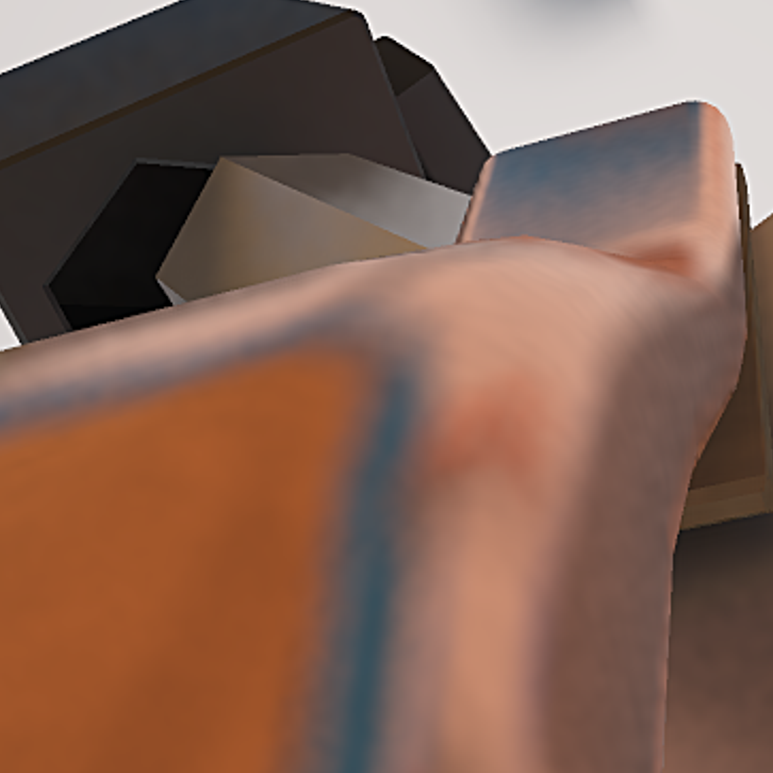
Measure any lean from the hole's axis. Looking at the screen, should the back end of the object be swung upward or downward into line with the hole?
downward

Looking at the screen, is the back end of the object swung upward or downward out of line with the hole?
upward

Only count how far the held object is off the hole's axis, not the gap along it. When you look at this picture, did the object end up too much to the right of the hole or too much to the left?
right

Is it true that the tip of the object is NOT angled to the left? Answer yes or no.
no

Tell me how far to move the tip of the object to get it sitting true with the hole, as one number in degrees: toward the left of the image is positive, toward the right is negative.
-2°

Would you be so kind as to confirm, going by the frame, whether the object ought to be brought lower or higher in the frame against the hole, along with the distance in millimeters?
Lower, 5.0 mm

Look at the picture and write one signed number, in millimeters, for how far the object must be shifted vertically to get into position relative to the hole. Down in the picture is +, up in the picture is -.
+5.0 mm

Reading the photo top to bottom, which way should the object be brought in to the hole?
Toward the bottom

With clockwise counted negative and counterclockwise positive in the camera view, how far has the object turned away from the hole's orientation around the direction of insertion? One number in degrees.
+6°

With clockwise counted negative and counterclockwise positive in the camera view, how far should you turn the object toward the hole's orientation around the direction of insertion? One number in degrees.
-6°
